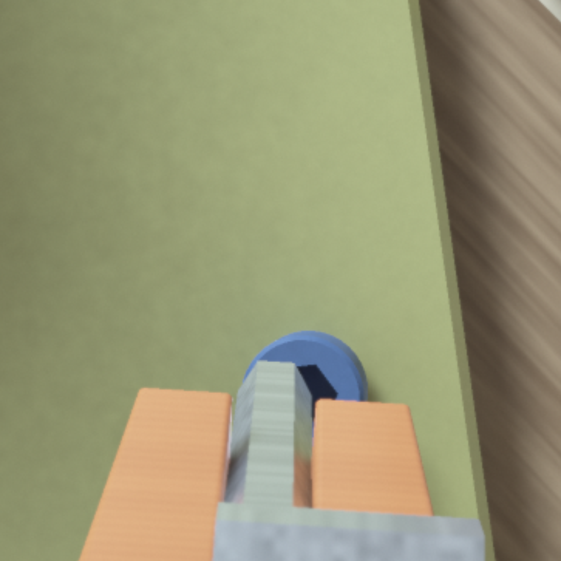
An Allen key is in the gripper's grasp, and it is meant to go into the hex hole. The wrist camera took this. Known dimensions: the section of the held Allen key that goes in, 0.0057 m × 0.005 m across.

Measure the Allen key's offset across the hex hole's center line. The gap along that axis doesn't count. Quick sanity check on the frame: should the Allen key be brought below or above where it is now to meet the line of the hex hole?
Below
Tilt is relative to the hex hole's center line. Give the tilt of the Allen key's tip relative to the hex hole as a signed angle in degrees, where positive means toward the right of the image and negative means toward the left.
-5°
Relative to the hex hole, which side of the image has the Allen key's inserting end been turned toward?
Left
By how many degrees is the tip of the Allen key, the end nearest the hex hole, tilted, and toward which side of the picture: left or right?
5° to the left
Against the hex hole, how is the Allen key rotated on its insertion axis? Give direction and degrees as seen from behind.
Clockwise 11°
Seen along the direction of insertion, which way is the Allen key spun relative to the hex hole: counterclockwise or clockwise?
It's spun clockwise.
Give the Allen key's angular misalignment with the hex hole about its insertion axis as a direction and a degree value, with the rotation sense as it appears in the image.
clockwise 11 deg
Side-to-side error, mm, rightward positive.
-1.0 mm
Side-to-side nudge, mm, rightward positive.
1.0 mm
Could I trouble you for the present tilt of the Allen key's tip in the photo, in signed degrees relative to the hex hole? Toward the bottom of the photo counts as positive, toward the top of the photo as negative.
-10°
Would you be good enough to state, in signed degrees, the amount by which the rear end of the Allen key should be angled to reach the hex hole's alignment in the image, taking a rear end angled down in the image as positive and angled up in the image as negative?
-10°
